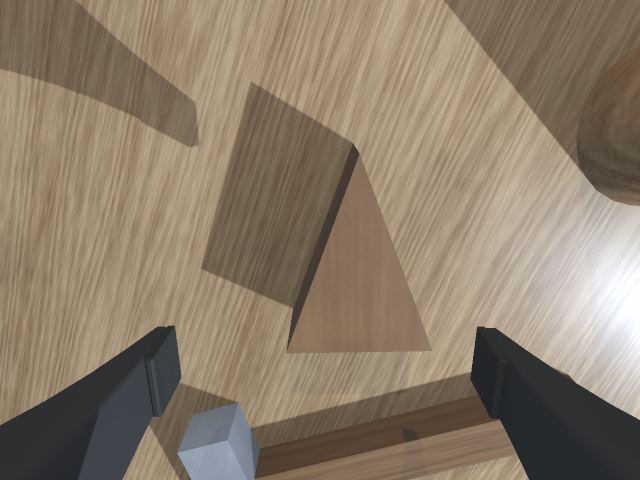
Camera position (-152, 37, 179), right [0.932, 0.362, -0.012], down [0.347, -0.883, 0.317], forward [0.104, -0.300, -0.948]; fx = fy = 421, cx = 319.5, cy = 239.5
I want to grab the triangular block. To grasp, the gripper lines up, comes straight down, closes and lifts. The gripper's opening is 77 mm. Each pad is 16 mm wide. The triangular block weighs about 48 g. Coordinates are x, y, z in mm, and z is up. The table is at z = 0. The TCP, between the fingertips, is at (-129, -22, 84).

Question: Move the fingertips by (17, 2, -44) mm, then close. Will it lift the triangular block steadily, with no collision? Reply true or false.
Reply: false
